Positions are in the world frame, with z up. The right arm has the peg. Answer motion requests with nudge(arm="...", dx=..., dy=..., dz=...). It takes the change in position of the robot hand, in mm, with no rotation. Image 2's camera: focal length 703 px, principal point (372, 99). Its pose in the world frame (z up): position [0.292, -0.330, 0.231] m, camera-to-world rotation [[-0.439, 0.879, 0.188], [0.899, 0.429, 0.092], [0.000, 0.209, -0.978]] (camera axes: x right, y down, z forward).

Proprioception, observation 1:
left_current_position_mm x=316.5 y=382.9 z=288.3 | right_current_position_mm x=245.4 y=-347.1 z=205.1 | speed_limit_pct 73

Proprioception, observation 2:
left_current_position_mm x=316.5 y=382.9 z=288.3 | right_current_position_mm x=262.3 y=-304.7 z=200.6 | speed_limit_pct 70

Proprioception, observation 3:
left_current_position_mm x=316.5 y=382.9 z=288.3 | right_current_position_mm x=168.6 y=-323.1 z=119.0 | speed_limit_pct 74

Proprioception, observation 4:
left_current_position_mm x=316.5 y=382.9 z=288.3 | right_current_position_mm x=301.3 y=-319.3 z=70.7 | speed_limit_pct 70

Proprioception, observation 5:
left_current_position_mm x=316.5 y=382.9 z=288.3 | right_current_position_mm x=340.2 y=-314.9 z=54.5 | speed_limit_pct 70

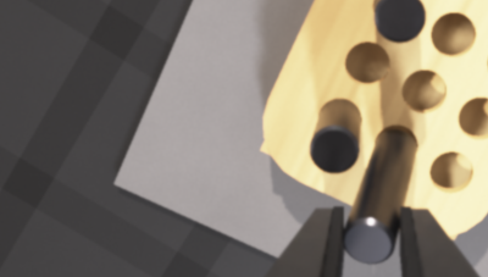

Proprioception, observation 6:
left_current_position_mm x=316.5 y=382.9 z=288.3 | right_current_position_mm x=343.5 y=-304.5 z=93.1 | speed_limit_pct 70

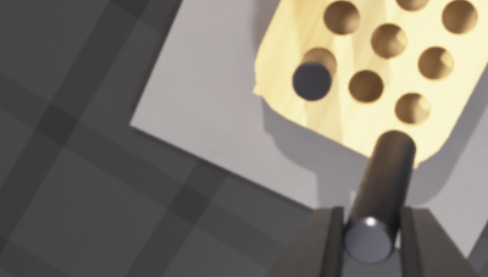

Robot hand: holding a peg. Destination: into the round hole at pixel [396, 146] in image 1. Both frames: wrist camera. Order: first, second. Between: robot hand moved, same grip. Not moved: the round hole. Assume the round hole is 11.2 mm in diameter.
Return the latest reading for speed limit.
70%

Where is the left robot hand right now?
x=316.5 y=382.9 z=288.3
